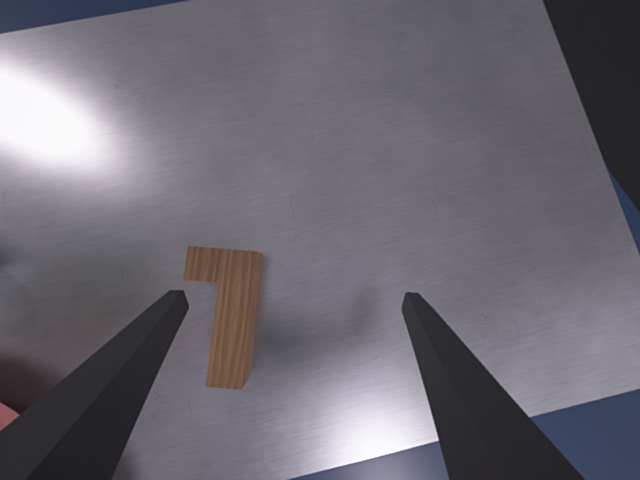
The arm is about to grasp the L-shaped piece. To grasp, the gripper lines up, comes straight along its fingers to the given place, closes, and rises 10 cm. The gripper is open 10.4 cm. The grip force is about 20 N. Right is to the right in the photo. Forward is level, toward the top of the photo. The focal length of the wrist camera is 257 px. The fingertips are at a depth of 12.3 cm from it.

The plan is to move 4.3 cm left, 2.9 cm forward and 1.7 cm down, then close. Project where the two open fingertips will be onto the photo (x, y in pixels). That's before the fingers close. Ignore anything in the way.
(128, 241) and (315, 244)

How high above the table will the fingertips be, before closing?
3.3 cm

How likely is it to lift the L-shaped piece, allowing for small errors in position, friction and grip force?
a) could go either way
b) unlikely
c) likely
b

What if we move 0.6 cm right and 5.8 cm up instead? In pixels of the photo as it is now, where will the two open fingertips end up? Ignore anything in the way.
(94, 320) and (498, 323)

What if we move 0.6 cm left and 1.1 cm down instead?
(186, 296) and (385, 297)

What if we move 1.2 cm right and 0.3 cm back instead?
(211, 303) and (428, 305)

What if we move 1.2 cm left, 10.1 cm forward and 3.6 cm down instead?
(206, 137) and (362, 140)

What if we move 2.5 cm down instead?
(209, 293) and (389, 295)

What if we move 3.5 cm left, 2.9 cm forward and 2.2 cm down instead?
(147, 243) and (328, 245)

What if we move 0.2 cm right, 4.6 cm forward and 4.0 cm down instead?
(225, 220) and (383, 222)
